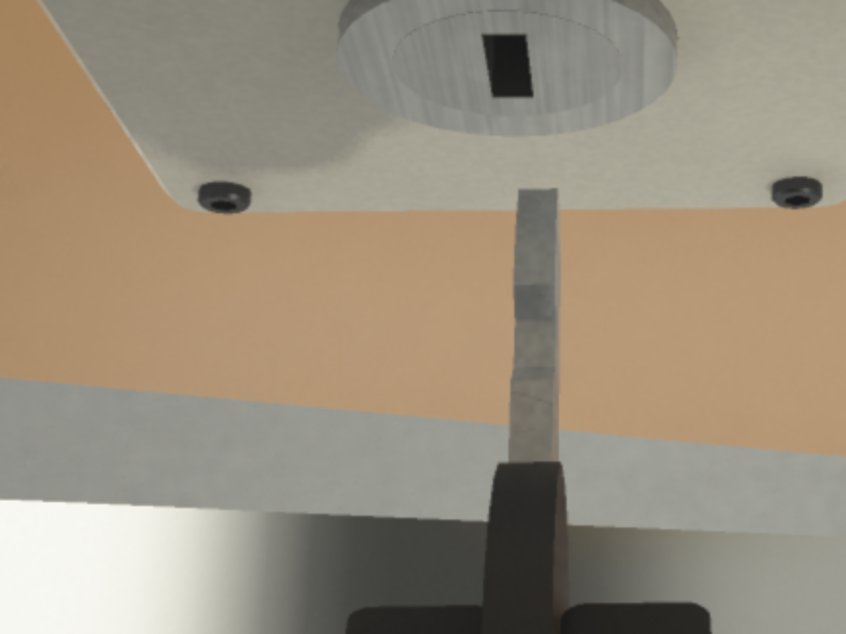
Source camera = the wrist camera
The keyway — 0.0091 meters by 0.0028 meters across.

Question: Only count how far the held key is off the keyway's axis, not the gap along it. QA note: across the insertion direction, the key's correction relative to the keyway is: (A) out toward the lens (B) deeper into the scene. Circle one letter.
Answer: A
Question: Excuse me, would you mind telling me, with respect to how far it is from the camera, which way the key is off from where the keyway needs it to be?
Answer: Too far from the camera
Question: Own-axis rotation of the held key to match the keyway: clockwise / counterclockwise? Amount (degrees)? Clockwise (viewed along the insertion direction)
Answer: 0 deg
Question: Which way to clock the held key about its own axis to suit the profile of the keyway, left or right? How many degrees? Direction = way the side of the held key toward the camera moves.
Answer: 0 deg
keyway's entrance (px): [508, 66]
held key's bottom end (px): [539, 196]
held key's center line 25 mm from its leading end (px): [532, 594]
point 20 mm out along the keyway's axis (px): [500, 368]
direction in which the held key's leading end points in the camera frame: [-0.02, -0.90, 0.44]
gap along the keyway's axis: 7.2 mm
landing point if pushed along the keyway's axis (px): [541, 96]
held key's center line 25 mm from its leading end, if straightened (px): [532, 594]
